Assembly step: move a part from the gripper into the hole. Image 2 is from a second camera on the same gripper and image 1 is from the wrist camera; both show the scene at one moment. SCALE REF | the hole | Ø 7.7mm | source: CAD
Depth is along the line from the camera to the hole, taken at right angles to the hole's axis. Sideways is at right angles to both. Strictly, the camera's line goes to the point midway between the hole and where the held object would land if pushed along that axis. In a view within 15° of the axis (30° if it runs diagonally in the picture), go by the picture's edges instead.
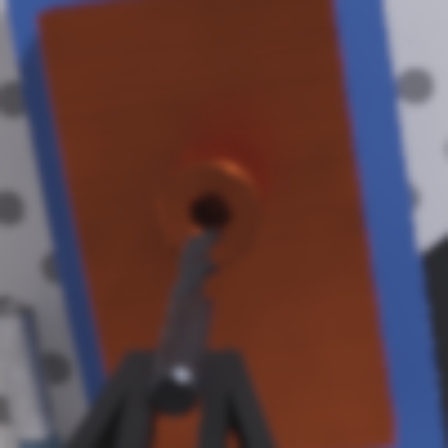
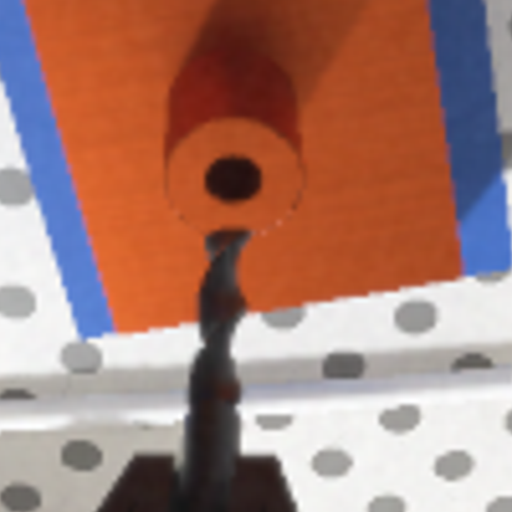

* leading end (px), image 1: (204, 240)
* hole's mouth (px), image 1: (209, 214)
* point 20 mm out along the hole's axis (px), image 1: (194, 248)
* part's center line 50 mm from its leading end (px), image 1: (181, 353)
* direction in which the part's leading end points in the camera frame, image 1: [-0.05, -0.21, 0.98]
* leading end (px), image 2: (228, 236)
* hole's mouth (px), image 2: (234, 180)
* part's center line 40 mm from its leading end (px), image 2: (211, 446)
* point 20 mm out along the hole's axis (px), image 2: (237, 266)
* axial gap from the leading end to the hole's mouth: 14.0 mm
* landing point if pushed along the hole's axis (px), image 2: (227, 178)
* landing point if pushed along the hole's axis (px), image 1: (214, 217)

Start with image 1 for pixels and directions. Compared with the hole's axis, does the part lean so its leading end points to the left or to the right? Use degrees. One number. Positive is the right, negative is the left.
-3

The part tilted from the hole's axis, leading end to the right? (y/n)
no

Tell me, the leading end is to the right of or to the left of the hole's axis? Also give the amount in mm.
right, 1.0 mm

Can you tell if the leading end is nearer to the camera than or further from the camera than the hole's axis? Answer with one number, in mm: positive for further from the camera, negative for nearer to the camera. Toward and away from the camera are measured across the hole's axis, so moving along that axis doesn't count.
0.0
